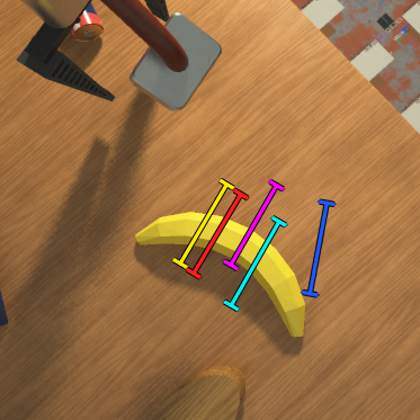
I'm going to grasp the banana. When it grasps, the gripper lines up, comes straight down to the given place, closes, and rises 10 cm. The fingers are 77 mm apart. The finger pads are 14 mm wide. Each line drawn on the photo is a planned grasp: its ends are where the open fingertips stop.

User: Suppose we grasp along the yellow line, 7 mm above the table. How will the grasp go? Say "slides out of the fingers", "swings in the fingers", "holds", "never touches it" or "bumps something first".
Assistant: holds
